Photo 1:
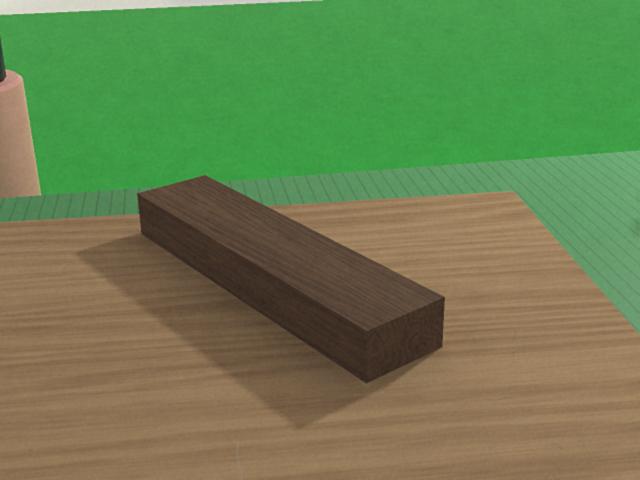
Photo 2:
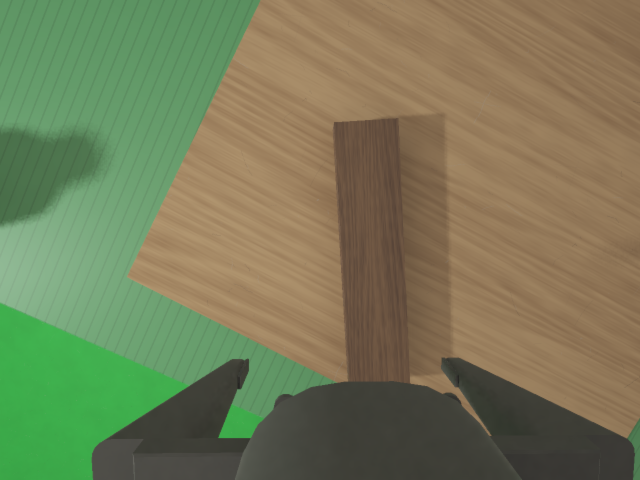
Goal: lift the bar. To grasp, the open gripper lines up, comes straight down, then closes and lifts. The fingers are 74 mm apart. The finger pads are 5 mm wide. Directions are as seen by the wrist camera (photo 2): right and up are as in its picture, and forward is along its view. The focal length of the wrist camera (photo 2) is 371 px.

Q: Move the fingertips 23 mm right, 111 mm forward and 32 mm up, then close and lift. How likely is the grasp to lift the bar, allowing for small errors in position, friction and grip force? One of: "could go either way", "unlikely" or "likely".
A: could go either way
